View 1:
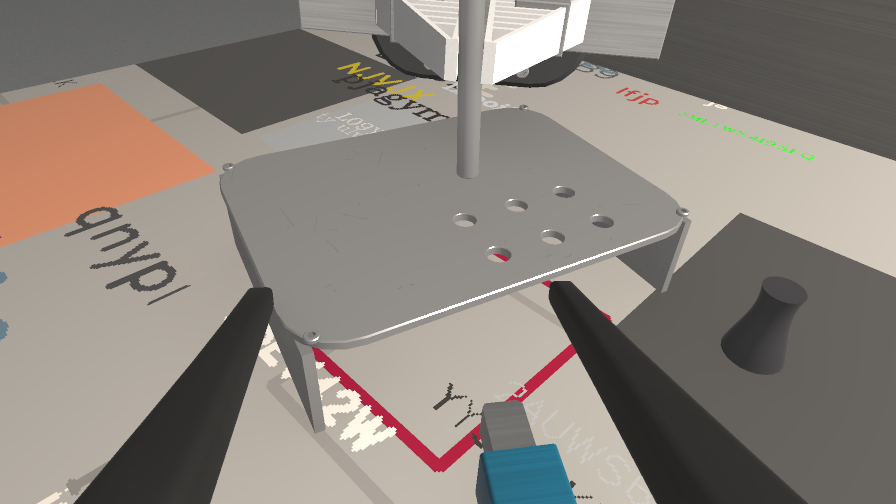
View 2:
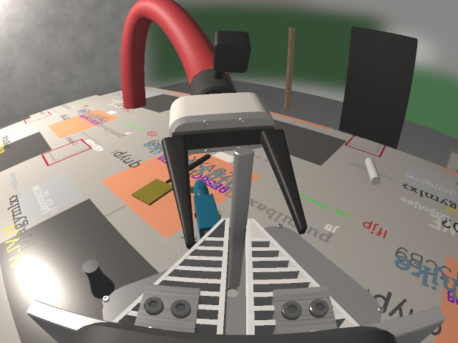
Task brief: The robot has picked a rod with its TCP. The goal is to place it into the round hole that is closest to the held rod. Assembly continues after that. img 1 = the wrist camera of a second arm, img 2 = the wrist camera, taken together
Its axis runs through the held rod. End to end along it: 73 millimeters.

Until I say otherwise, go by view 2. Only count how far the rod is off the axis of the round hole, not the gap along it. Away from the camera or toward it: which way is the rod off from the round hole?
toward
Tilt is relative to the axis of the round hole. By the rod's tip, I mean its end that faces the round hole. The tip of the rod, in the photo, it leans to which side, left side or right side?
left
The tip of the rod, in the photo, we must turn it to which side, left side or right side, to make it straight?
right
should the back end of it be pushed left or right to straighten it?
left
